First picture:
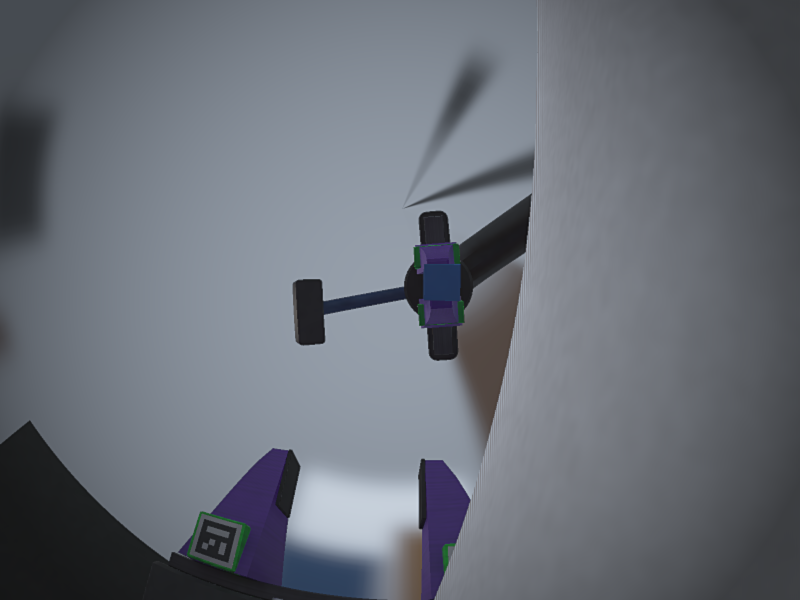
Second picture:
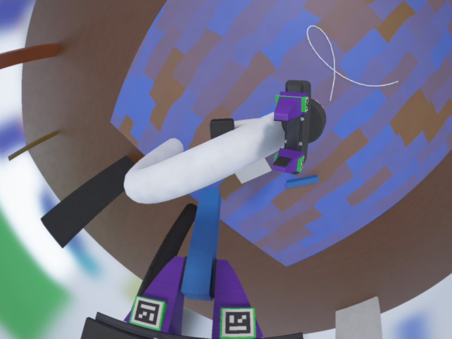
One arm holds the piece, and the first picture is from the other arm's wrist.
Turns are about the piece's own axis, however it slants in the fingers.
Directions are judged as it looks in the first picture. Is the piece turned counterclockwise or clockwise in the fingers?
Clockwise

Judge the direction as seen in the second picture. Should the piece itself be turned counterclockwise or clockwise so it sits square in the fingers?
Clockwise

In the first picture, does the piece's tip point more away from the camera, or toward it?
Toward

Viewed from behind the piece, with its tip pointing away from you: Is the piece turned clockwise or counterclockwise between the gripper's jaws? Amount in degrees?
Counterclockwise, 5°
